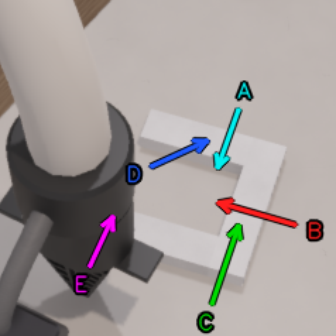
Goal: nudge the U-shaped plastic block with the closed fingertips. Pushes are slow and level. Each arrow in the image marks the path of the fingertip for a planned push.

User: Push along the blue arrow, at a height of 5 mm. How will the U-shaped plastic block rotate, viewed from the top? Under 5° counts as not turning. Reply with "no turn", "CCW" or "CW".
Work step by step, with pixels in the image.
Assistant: The push goes from [151, 166] to [206, 141].
In the image, it goes mostly right.
The center of mass is at [207, 198].
The push's line passes above the center of mass.
Pushing right, above the center of mass, turns it clockwise.
Answer: CW
